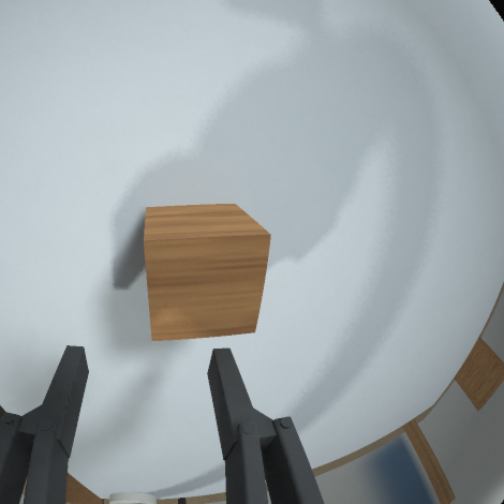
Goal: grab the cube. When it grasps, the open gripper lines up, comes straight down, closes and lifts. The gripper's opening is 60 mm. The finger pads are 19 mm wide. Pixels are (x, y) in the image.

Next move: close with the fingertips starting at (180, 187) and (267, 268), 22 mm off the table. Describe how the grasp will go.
It slips out as the fingers close.
